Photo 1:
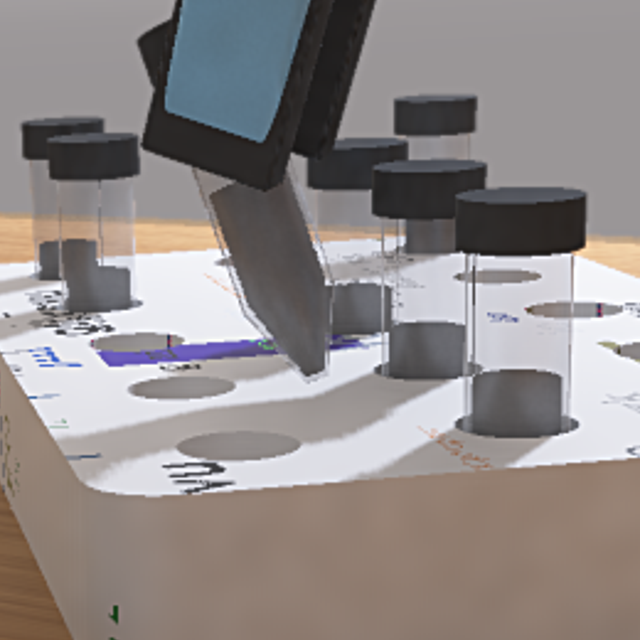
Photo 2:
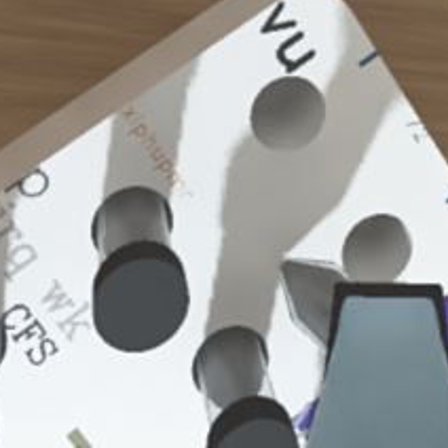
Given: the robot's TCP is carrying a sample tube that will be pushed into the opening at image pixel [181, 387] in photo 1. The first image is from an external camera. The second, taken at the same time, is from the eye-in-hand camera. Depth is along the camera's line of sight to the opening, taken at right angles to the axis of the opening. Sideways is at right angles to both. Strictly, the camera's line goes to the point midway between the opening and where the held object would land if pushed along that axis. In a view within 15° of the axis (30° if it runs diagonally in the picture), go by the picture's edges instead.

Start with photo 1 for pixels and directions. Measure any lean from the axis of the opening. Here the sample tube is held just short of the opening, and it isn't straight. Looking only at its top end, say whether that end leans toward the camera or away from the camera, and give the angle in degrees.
Away from the camera, 12°
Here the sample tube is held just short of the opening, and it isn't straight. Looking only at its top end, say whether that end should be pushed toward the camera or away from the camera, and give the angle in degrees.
Toward the camera, 12°
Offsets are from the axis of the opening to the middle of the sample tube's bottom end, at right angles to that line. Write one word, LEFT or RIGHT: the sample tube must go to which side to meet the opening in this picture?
LEFT
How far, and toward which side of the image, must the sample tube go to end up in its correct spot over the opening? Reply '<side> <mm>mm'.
left 18.6mm
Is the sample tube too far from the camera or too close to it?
Too close to the camera, by 7.3 mm.
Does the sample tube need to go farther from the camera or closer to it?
Farther from the camera, by 7.3 mm.
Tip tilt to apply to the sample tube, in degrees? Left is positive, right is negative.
+18°
